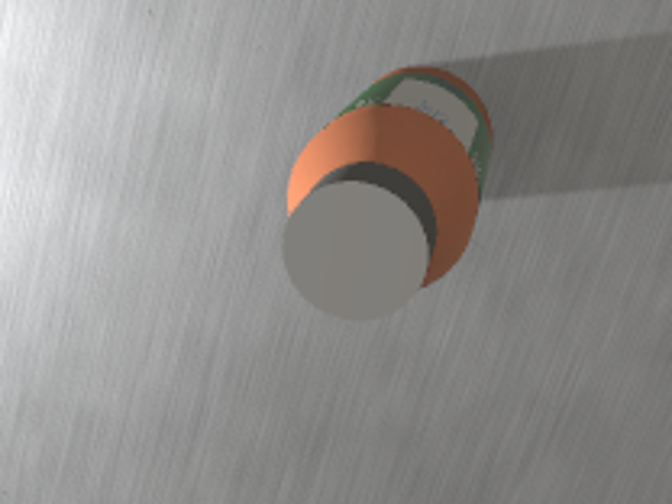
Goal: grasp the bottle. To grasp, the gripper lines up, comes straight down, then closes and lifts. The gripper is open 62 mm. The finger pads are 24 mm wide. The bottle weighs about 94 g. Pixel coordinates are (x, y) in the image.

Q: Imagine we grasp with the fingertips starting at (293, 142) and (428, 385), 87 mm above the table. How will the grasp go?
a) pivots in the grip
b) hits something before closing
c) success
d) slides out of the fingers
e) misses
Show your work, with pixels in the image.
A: Way in: clear.
The fingers overlap it by 26 mm from their tips.
Width at the pads: 35 mm
Once gripped, the pads press on it about 20° from head-on.
Weight: about 94 g
Center of mass: (399, 176), 6 mm horizontally from the middle of where it's gripped
The pads can hold that.
Answer: c
